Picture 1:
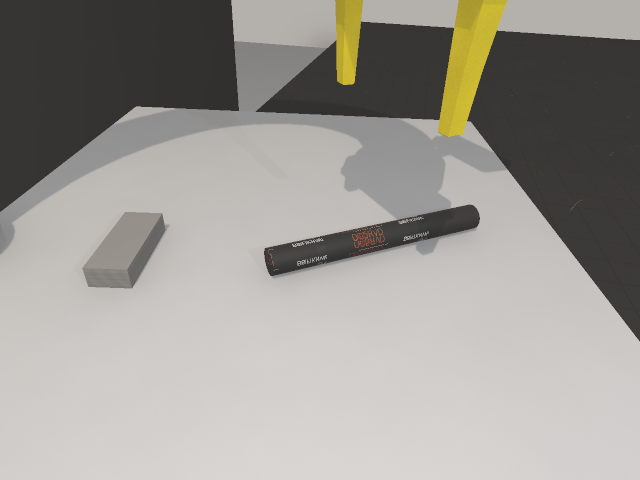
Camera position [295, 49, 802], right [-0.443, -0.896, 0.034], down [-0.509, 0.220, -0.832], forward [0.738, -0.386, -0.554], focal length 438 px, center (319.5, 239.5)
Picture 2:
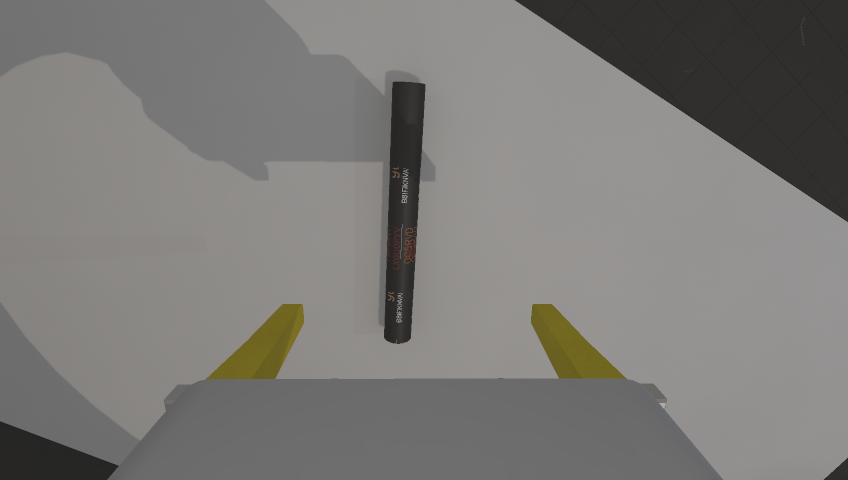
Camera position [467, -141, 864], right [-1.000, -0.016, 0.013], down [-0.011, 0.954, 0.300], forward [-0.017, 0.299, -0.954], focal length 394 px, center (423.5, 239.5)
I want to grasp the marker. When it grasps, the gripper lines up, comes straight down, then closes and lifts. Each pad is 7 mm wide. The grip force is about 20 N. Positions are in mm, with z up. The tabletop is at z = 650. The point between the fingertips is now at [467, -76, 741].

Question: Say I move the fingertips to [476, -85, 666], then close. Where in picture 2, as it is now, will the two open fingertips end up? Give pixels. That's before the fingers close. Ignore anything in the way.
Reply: [323, 226] and [475, 227]

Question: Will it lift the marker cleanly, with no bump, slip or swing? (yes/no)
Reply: no

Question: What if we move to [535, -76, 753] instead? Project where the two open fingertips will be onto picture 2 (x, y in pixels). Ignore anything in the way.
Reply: [75, 327] and [327, 328]

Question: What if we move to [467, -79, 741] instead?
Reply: [302, 304] and [532, 305]
